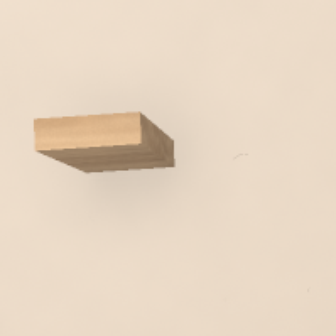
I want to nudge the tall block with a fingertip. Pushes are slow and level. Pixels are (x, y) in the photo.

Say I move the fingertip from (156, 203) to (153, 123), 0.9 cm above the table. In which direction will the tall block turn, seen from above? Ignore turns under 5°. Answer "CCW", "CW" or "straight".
CCW
